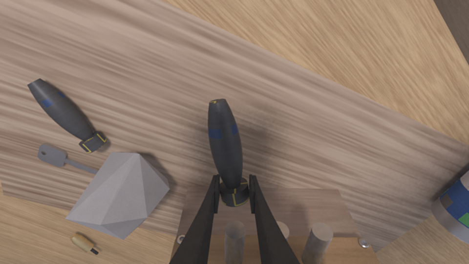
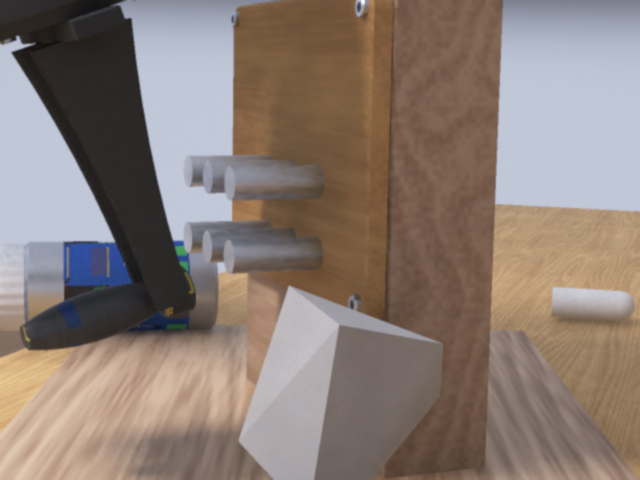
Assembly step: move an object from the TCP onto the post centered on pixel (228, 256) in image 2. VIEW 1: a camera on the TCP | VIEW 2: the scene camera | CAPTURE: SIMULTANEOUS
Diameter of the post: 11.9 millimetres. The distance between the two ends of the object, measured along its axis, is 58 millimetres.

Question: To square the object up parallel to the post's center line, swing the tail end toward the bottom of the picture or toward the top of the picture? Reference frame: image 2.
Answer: up
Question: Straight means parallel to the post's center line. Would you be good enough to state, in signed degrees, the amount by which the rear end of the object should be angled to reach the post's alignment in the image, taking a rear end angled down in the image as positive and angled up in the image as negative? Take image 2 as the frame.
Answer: -13°
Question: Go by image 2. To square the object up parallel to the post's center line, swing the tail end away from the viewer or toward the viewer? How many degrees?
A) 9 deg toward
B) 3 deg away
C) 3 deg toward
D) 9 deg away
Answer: D
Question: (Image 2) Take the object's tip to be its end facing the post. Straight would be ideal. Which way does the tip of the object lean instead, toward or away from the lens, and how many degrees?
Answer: Away from the lens, 9°
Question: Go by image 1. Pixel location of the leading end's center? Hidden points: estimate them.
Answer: (235, 197)
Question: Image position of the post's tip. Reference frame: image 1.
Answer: (235, 229)
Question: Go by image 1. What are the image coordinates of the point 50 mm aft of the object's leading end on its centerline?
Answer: (220, 115)
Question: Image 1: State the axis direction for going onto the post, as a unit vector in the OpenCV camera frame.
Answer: [-0.03, 0.83, 0.55]
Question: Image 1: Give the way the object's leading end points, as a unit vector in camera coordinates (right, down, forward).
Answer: [0.16, 0.92, 0.36]
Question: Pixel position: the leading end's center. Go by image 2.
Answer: (184, 287)
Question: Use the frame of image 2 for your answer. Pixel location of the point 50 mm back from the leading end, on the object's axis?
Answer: (47, 330)
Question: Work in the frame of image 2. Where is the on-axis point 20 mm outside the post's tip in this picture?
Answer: (172, 259)
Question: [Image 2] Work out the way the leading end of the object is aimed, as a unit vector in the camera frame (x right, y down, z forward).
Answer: [0.83, -0.26, 0.50]
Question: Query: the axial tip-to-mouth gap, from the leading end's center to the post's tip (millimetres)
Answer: 15.8 mm
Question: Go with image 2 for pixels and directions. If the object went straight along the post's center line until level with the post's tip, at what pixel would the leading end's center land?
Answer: (228, 285)
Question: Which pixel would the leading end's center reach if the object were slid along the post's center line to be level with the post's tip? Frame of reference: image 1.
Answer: (234, 214)
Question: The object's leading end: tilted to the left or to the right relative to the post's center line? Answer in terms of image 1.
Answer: right
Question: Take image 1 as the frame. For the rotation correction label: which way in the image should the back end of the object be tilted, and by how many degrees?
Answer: Right, 11°
